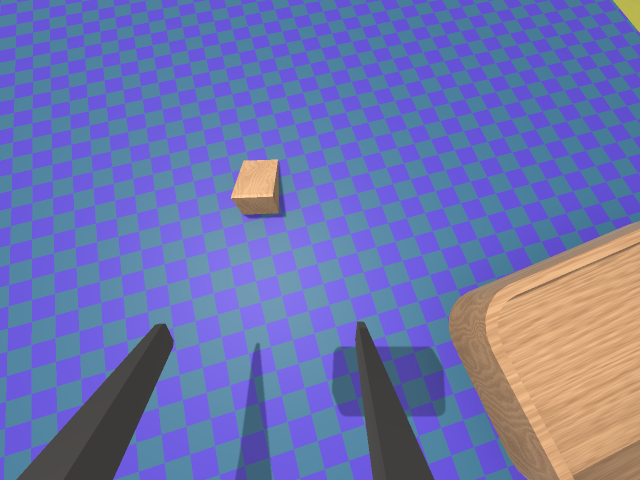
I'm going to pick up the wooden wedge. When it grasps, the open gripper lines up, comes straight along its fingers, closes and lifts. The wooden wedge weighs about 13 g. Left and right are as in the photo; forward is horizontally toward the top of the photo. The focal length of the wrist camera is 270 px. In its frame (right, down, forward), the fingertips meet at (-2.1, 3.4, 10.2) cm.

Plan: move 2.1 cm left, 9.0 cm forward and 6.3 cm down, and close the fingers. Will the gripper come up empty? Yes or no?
No

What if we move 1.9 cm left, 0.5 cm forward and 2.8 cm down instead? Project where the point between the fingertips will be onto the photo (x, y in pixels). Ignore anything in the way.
(234, 316)

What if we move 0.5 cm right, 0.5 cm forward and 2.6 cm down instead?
(284, 318)

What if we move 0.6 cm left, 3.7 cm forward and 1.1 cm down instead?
(259, 243)

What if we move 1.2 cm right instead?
(294, 331)
